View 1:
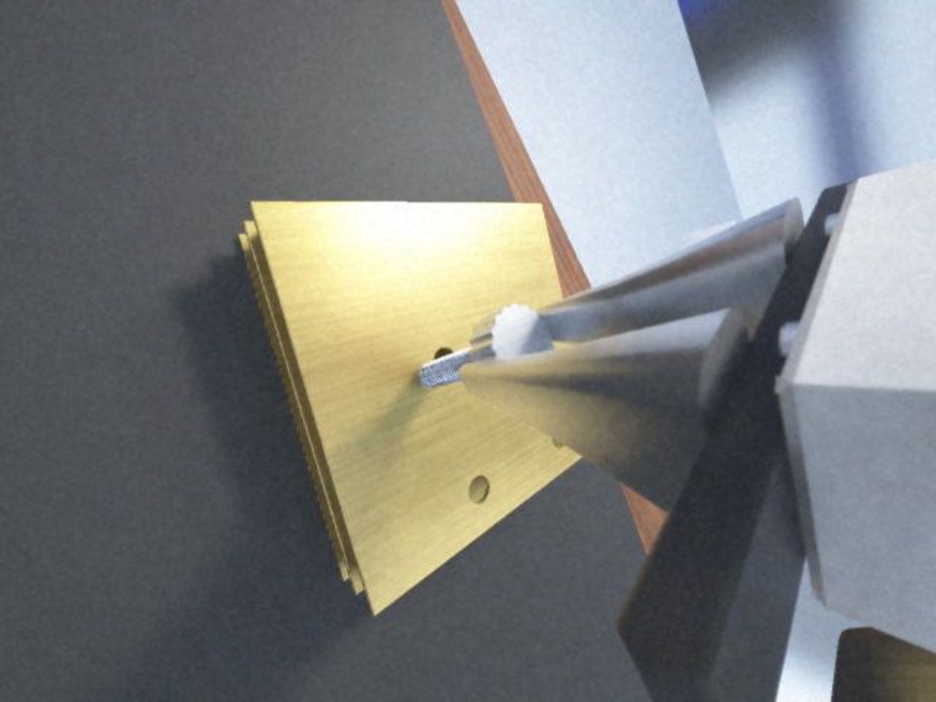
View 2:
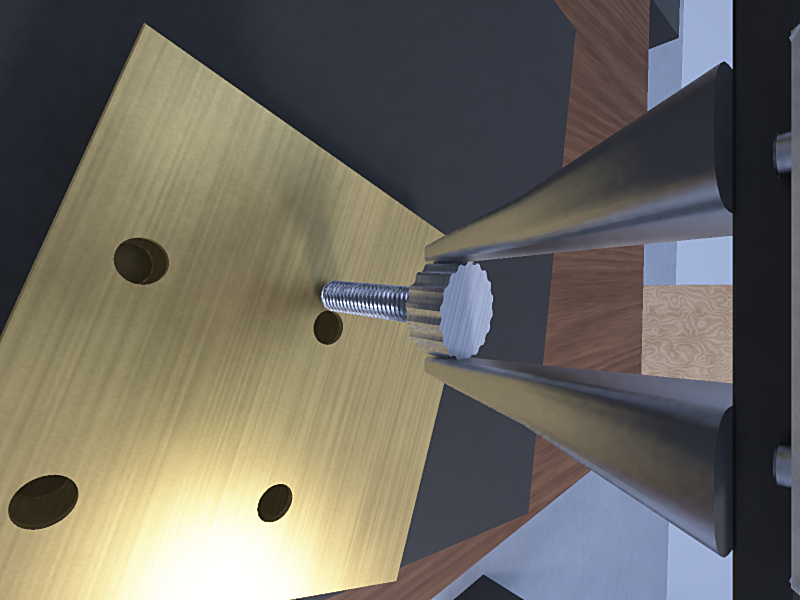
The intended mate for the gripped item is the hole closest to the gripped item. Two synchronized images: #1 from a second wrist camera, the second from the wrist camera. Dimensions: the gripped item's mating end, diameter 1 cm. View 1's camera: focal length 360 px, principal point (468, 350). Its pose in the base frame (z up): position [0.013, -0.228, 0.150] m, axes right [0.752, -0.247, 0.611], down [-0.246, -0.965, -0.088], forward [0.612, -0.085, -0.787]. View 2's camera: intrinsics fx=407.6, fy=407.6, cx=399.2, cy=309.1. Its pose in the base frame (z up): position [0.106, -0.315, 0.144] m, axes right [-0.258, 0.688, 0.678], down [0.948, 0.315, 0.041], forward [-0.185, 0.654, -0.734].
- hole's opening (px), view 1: (445, 361)
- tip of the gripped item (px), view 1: (430, 375)
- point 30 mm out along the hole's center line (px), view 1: (496, 355)
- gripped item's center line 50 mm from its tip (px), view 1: (523, 347)
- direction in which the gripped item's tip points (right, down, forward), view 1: [-0.59, 0.21, 0.78]
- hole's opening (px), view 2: (328, 327)
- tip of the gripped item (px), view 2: (332, 295)
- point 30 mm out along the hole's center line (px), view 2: (389, 335)
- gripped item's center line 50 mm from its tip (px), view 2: (466, 311)
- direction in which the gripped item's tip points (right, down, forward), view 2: [-0.75, -0.10, 0.65]
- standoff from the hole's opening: 1.9 mm
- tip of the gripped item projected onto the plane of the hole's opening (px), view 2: (329, 295)
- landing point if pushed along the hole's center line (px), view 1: (427, 376)

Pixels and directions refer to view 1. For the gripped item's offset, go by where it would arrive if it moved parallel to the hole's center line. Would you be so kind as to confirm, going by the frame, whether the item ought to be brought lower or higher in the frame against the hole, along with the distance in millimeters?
Higher, 5.2 mm

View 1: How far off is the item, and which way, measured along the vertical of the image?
5.2 mm toward the bottom

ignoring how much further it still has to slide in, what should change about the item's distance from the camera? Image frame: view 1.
make it farther

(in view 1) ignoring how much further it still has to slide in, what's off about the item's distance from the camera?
it's too close

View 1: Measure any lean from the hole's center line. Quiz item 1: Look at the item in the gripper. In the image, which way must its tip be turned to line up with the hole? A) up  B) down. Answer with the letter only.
A

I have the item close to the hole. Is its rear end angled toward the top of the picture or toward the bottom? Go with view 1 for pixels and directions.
Top

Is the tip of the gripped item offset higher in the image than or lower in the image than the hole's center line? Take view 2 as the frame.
higher

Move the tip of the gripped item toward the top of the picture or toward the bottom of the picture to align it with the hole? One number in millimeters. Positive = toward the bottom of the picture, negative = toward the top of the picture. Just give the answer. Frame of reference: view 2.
10.4

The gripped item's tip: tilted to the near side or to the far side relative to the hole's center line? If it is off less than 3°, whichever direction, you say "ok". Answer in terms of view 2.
near side

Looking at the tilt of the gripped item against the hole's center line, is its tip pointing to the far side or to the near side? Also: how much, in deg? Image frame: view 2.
near side, 7°
